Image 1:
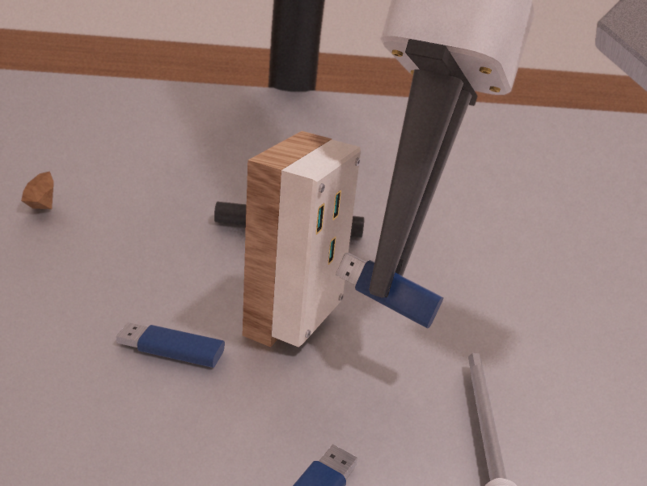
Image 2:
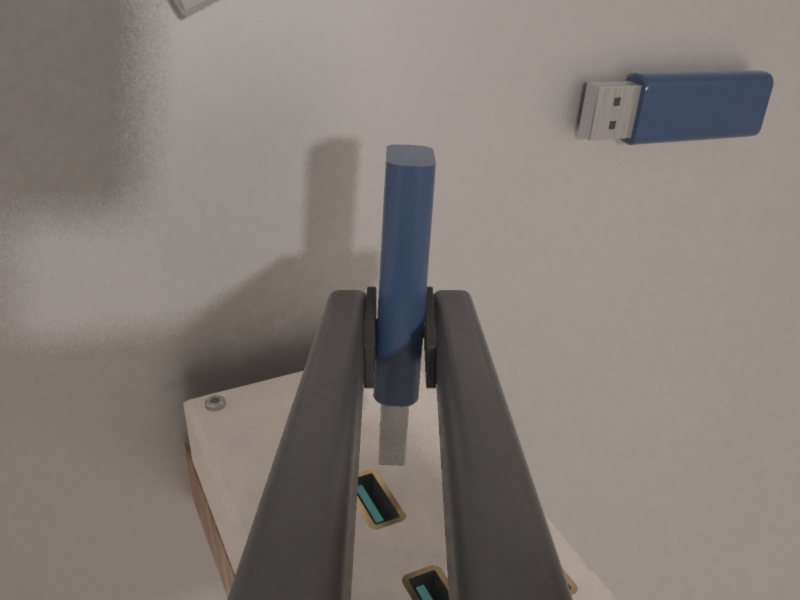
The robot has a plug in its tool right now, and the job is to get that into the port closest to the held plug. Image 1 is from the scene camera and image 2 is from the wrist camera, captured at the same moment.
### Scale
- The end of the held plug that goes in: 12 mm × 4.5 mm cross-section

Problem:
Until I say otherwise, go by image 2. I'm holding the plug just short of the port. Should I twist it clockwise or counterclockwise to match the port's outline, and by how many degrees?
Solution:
Counterclockwise, 24.9 degrees.
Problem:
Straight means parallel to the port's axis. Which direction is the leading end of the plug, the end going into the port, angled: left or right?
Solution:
left
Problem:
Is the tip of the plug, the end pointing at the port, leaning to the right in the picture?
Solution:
No
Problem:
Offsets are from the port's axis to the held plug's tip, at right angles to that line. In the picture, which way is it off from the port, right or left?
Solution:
right
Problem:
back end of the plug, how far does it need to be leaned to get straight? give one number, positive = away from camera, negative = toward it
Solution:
-8.2°
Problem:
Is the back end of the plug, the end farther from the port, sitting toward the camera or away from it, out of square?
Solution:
Away from it
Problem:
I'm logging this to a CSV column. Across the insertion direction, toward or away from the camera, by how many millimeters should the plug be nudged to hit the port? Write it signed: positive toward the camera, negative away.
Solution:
4.0
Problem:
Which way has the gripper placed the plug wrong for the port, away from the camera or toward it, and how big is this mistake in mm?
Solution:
Away from the camera, 4.0 mm.
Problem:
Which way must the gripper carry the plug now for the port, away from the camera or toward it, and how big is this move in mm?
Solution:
Toward the camera, 4.0 mm.
